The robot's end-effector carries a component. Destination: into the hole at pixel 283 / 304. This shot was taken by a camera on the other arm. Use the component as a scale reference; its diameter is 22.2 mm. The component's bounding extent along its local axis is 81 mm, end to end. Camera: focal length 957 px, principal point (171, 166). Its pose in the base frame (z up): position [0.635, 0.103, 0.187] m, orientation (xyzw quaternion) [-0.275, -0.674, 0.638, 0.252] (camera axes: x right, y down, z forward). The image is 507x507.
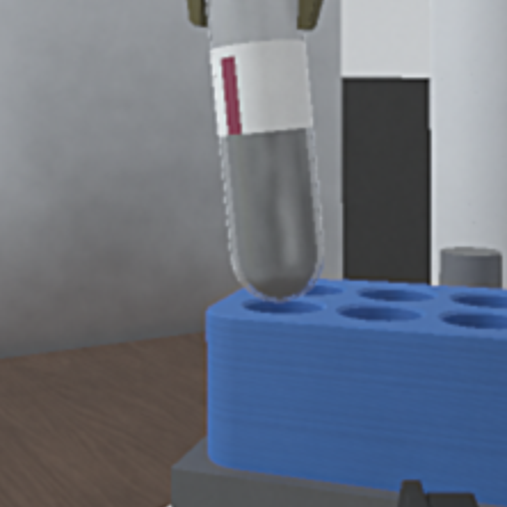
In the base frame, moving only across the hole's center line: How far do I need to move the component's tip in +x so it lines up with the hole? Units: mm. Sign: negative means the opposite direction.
-48.0
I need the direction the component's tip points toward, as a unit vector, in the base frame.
[-0.04, 0.08, -1.00]
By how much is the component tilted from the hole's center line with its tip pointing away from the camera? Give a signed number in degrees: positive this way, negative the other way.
-1
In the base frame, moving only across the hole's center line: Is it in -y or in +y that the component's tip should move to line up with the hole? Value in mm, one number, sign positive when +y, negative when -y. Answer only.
-39.0
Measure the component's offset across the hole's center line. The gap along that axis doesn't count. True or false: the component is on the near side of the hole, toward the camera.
True
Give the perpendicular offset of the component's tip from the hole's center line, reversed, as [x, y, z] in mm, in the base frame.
[-48.0, -39.0, 0.0]
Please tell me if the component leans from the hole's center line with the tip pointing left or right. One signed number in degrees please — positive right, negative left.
5
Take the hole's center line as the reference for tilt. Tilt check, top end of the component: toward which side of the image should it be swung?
Right
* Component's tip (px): (281, 300)
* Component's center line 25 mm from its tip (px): (272, 196)
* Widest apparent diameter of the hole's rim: 79 px
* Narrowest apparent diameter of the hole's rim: 16 px
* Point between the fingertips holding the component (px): (251, 28)
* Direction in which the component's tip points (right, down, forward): [0.10, 0.99, 0.03]
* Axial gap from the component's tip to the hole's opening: 13.7 mm
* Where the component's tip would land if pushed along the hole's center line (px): (282, 357)
